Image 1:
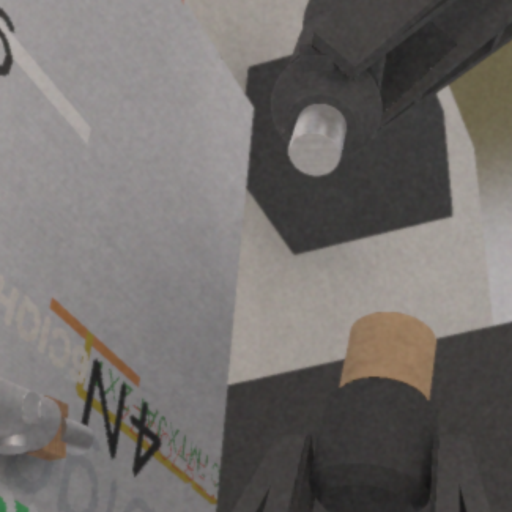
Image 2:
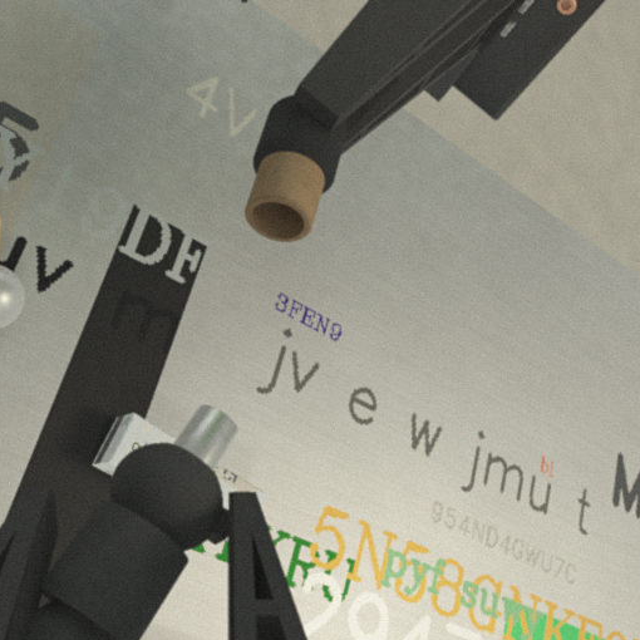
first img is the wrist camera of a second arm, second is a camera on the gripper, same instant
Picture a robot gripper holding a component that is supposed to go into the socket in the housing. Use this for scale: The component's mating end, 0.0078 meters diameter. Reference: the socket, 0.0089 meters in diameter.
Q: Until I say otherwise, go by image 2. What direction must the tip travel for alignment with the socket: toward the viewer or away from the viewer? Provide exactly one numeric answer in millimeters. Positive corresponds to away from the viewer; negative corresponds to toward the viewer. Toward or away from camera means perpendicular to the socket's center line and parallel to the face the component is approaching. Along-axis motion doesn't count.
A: -16.0

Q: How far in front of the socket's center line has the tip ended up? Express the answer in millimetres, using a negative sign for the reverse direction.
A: -16.0

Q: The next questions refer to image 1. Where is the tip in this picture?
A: (314, 154)

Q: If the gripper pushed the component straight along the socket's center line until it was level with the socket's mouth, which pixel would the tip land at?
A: (273, 315)

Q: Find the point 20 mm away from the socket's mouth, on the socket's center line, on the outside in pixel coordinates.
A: (411, 220)

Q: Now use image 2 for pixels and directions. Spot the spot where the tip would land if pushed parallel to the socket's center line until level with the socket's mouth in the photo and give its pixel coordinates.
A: (262, 275)

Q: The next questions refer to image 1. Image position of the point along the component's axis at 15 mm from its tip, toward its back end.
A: (326, 108)

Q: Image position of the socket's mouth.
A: (393, 334)

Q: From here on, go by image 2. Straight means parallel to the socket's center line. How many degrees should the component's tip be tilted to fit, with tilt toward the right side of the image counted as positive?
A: -16°

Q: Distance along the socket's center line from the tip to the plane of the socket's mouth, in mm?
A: 29.7 mm

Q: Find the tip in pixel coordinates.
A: (218, 419)

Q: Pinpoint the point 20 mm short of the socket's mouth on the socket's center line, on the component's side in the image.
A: (247, 320)

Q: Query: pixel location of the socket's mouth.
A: (277, 220)

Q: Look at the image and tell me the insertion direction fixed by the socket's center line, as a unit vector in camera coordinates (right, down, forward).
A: [0.26, -0.83, 0.50]

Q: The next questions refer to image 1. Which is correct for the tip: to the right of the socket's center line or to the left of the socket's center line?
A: Left
